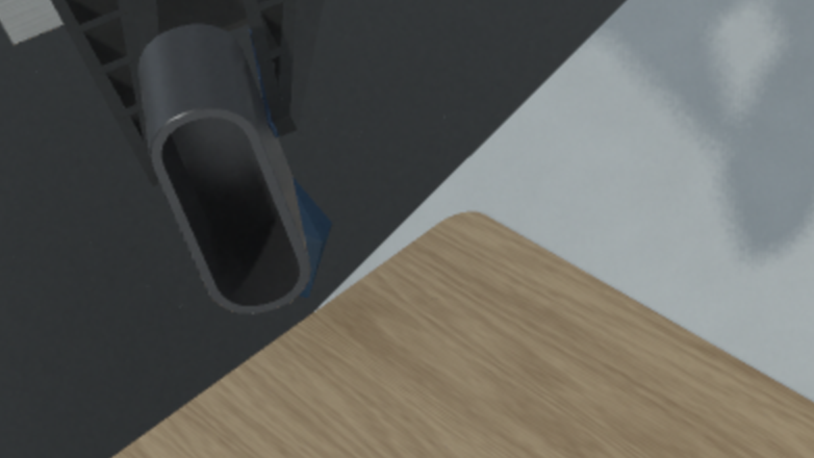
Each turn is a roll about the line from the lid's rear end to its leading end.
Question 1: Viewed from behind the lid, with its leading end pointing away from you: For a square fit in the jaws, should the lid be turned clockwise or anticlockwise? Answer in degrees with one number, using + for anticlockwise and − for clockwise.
-4.9
